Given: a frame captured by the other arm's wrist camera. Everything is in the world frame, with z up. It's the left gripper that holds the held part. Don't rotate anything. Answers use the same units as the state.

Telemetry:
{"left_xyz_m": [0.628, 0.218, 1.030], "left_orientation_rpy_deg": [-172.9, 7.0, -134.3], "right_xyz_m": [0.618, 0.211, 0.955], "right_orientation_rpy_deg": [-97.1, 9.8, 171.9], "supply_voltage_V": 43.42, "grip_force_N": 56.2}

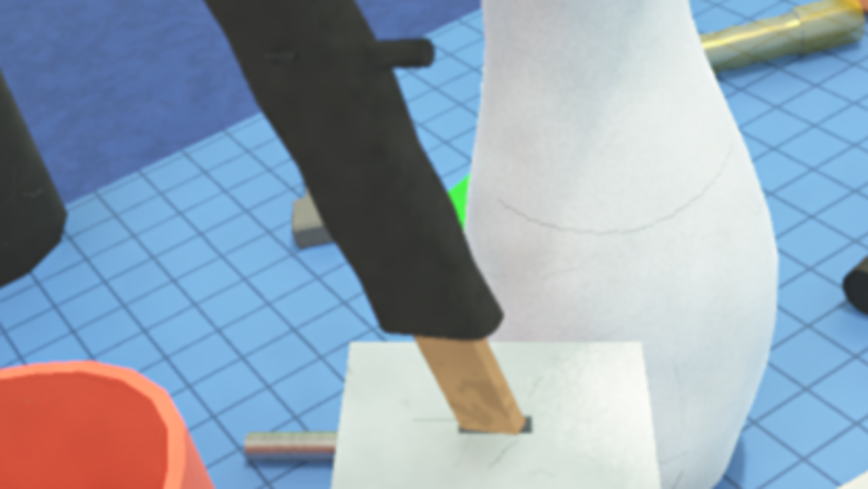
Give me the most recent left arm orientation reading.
[-172.9, 7.0, -134.3]
